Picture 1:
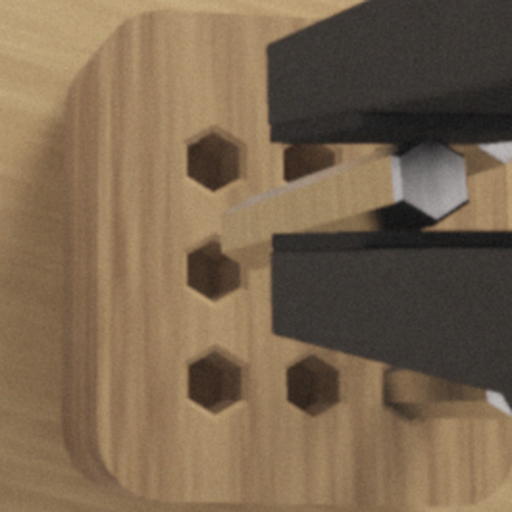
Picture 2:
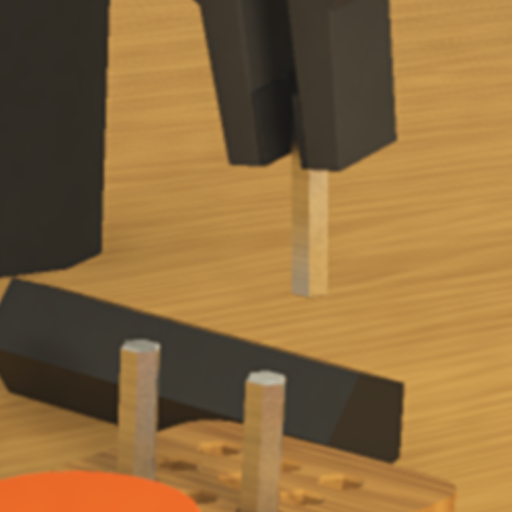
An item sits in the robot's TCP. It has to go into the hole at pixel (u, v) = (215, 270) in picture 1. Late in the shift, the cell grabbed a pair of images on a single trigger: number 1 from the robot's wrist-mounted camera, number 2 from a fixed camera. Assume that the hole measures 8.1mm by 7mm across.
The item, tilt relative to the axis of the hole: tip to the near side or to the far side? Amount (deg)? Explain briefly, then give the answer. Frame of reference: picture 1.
If it were straight, the item would be seen about 20° from end-on
It's seen about 26° from end-on
Its rear end leans 26 - 20 = 6° to the far side, so its tip points to the near side
So: near side, 6°
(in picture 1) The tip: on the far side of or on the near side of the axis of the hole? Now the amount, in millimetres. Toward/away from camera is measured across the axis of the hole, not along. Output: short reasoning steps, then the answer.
Picture 1: tip at [248, 234], hole at [215, 270]
Picture 2: tip at [309, 292], hole at [279, 464]
Let g be the gap along the axis, d the offset away from picture 1's camera, and s the offset downward in picture 1
s ≈ -2.6 mm
In picture 1 it looks 4.4 mm out along the axis: 0.32 g + 0.95 d + 0.02 s = 4.4
In picture 2 it looks 32.5 mm out along the axis: 0.95 g - 0.3 d + 0.08 s = 32.5
Solving: g = 32.5 mm, d = -6.2 mm
So: near side, 6.2 mm
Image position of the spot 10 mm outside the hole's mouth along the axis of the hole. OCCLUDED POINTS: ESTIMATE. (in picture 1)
[241, 262]
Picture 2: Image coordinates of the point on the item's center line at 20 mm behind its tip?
[310, 190]
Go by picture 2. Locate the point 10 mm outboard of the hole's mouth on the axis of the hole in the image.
[282, 414]
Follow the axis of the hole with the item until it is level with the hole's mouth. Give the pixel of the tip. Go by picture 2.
[301, 457]
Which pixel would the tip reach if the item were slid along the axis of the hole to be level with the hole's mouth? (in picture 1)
[164, 267]
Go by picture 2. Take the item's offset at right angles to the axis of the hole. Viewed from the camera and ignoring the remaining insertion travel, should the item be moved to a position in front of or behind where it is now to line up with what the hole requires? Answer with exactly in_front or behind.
in_front
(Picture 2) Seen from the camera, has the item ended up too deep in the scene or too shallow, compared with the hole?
Too deep
